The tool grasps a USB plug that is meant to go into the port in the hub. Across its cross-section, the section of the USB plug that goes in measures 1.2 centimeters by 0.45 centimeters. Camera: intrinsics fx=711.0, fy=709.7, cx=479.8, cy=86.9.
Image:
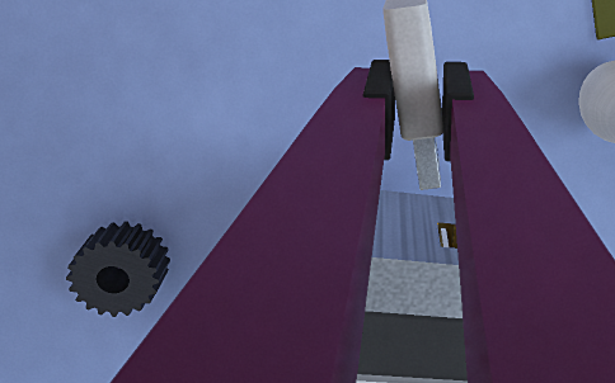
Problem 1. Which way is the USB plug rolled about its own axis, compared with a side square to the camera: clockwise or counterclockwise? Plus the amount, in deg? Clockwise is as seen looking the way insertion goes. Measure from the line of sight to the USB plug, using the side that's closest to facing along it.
Clockwise, 2.5°
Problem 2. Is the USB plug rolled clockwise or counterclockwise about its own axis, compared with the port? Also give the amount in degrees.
Clockwise, 3.1°
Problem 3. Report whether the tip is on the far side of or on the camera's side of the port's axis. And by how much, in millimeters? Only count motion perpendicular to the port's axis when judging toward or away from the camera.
Camera's side, 23.6 mm
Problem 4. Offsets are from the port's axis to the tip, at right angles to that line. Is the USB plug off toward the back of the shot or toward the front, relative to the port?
Toward the front
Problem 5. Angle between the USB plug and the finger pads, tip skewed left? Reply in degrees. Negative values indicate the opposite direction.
-9.0
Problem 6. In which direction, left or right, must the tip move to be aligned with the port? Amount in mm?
Right, 6.6 mm
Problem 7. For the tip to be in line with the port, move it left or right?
Right
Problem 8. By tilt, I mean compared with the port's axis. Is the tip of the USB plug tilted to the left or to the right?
The tip is tilted to the right.
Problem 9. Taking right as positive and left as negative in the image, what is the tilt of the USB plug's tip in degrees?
16.8°
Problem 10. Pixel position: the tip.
(430, 178)
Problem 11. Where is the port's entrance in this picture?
(448, 235)
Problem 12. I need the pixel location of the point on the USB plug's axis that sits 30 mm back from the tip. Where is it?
(411, 42)
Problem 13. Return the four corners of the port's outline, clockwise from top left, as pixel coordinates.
(437, 222), (456, 224), (461, 249), (440, 247)
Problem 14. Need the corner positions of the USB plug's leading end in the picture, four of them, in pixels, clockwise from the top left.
(420, 169), (440, 167), (441, 187), (419, 190)
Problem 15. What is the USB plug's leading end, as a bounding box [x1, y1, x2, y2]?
[419, 167, 441, 190]
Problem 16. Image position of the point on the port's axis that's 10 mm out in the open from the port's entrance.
(455, 200)
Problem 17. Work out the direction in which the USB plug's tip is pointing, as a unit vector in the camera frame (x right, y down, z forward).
[0.11, 0.96, 0.26]
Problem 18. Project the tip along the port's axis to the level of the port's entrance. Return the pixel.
(412, 280)
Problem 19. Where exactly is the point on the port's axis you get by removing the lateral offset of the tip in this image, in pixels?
(465, 144)
